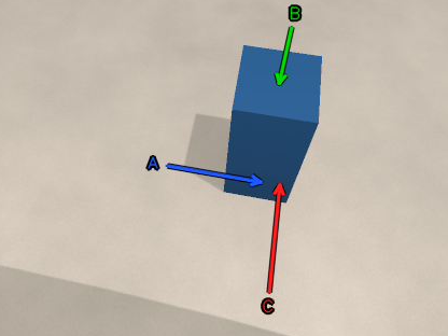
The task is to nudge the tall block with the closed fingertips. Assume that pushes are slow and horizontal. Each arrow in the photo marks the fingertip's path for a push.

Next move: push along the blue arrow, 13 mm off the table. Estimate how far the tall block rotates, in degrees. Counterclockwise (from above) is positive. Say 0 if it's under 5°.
50
